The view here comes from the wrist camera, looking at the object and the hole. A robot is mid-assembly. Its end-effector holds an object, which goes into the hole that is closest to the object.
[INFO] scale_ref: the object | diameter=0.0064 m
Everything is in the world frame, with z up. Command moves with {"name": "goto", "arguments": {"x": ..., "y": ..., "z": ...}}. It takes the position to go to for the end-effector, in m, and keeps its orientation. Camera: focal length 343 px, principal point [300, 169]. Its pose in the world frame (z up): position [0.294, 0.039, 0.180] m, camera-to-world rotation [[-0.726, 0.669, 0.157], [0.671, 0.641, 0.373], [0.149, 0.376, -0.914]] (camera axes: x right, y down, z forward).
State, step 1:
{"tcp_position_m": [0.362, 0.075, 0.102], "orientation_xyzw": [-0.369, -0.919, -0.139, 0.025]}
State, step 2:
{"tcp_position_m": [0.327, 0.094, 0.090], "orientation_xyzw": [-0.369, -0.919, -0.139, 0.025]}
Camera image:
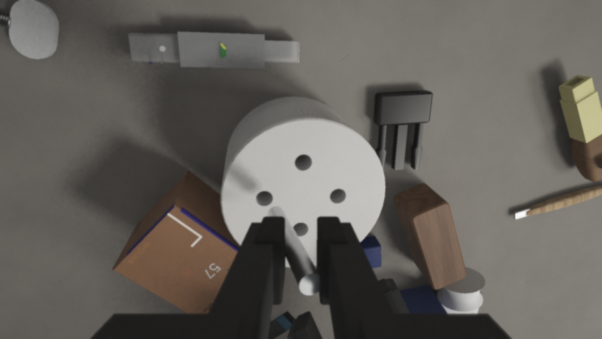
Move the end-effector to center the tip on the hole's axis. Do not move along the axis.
{"name": "goto", "arguments": {"x": 0.329, "y": 0.091, "z": 0.090}}

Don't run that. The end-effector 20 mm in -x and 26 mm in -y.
{"name": "goto", "arguments": {"x": 0.307, "y": 0.068, "z": 0.090}}

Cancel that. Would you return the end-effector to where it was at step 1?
{"name": "goto", "arguments": {"x": 0.362, "y": 0.075, "z": 0.102}}
